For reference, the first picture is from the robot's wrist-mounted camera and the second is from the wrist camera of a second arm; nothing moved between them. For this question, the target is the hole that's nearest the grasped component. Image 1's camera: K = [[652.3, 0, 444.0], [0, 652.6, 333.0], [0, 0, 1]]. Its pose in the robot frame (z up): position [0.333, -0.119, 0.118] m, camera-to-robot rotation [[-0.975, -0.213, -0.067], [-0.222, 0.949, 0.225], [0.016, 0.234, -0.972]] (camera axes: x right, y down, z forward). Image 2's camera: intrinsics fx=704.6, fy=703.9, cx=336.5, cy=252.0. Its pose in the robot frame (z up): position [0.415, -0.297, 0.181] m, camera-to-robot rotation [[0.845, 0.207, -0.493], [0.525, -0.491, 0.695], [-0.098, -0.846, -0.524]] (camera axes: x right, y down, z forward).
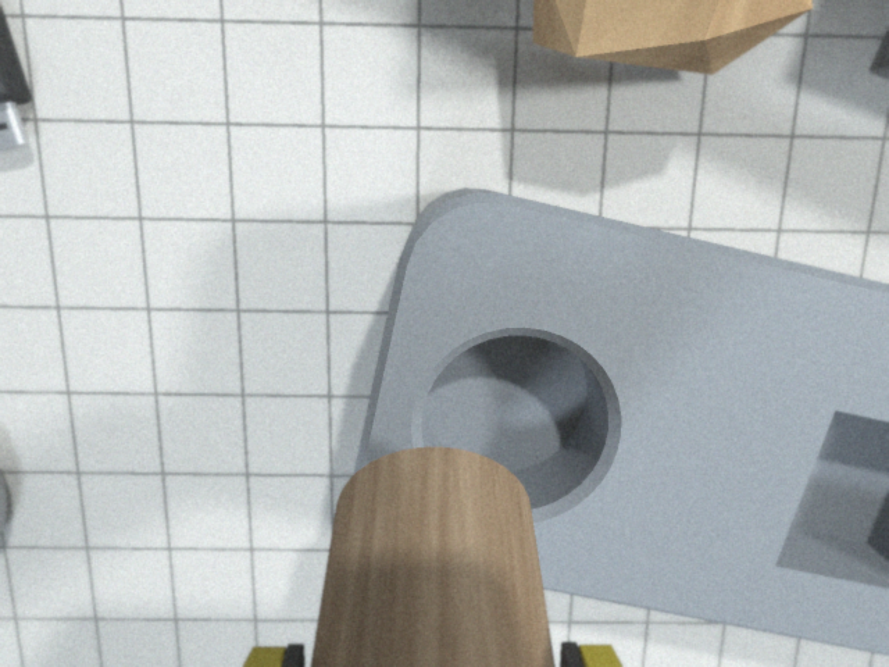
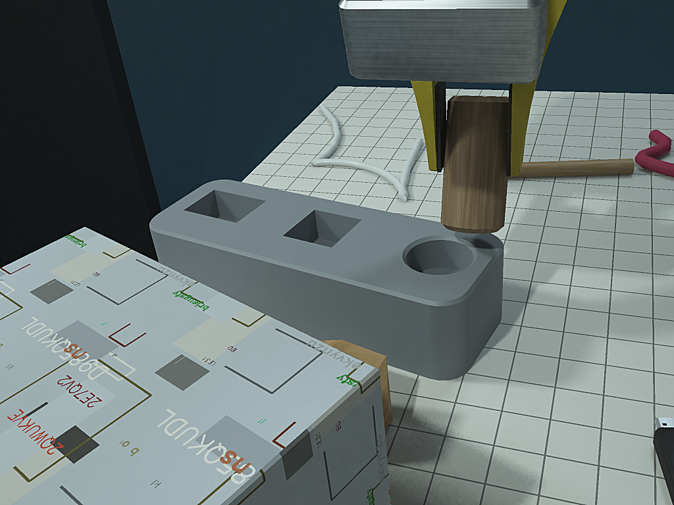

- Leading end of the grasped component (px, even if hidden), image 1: (433, 505)
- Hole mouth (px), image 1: (516, 430)
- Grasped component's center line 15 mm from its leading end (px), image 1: (433, 616)
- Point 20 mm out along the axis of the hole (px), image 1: (539, 502)
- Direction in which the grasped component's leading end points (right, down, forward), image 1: [-0.01, -0.56, 0.83]
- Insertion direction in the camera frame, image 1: [-0.02, -0.23, 0.97]
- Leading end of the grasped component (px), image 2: (471, 228)
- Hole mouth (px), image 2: (439, 254)
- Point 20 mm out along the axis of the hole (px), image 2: (438, 208)
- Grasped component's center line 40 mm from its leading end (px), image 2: (479, 121)
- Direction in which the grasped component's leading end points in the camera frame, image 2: [-0.02, 0.98, 0.22]
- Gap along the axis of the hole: 8.8 mm
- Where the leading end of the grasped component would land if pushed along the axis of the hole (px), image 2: (471, 248)
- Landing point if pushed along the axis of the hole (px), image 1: (433, 473)
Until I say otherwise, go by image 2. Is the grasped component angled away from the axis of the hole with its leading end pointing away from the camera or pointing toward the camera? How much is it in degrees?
Toward, 20°
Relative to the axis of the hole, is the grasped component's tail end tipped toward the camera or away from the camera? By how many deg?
Away, 20°
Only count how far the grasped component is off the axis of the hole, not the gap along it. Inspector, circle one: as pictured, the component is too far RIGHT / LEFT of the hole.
Right
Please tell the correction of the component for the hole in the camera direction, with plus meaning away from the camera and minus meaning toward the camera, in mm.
-4.0 mm
